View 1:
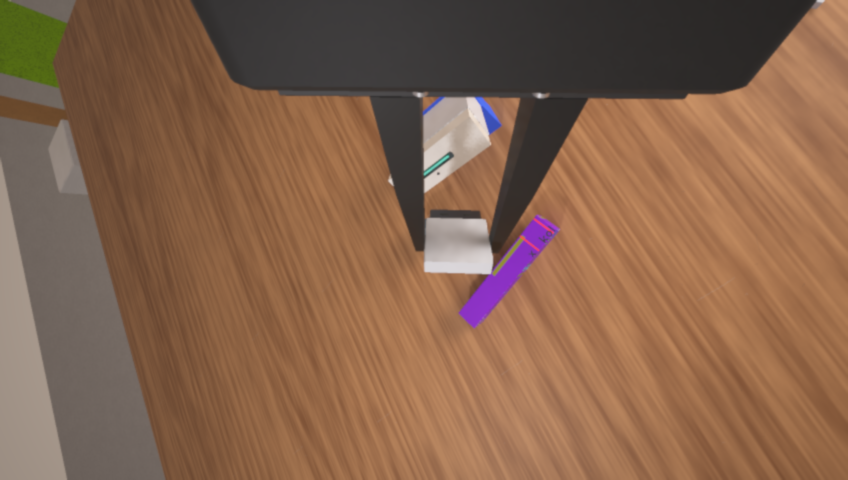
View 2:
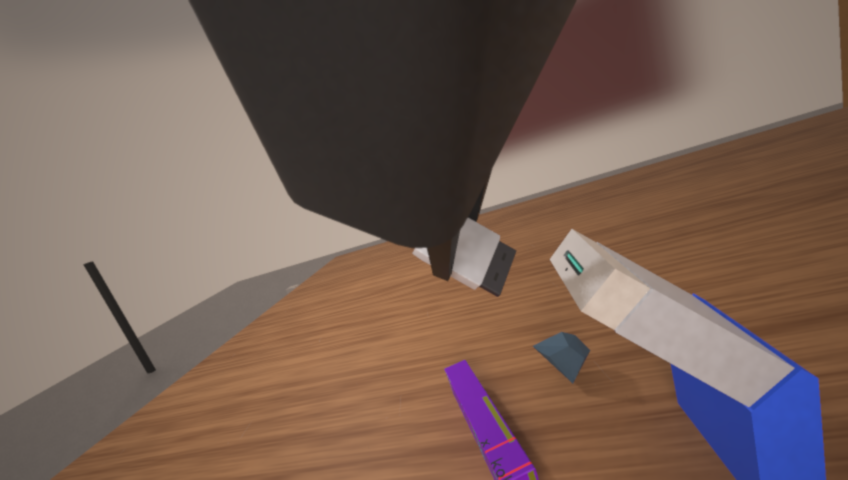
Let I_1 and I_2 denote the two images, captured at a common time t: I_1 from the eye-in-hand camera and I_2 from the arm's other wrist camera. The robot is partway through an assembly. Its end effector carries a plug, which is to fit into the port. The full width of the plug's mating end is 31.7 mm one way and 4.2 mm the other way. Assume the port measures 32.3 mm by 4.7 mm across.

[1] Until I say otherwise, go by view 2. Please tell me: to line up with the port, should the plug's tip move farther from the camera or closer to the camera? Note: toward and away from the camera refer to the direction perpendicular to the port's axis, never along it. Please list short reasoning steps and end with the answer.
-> View 2: tip at (507, 272), port at (572, 261)
View 1: tip at (455, 212), port at (433, 168)
Let g be the gap along the axis, d the offset away from view 2's camera, and s the offset downward in view 2
s ≈ 22.5 mm
In view 2 it looks 24.8 mm out along the axis: 0.93 g + 0.38 d - 0.02 s = 24.8
In view 1 it looks 15.1 mm across the axis (right is positive): -0.57 d + 0.82 s = 15.1
Solving: g = 24.7 mm, d = 5.9 mm
=> Closer
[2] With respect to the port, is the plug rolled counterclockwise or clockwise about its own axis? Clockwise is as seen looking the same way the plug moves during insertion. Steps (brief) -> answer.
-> Across its tip, its midline runs from (498, 296) to (515, 251)
Matched to the port, that would run from (509, 284) to (505, 263)
So it's rolled about 40° clockwise
=> Clockwise
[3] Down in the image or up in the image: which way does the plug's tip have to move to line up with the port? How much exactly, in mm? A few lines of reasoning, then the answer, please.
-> Tip at (507, 272), port at (572, 261)
Gap along the axis ≈ 25.0 mm
Pushed straight in, it lands at (546, 295)
Its miss has a component of 41.8 px down in the image
Scale that way ≈ 1.86 px/mm
Offset = 41.8 / 1.86 = 22.5 mm
=> Up, 22.5 mm
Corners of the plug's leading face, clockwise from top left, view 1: (430, 209), (480, 210), (479, 215), (430, 214)
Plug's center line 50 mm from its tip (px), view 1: (457, 266)
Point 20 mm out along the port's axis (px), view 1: (432, 182)
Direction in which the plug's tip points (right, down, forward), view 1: [0.04, -0.62, 0.79]
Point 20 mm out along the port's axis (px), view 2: (539, 243)
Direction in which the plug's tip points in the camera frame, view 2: [0.87, 0.49, -0.01]
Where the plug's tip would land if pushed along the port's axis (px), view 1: (454, 192)
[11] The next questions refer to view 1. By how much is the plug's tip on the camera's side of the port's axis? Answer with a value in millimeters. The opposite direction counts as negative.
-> -18.7
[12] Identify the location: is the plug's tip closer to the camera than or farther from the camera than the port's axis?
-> Farther
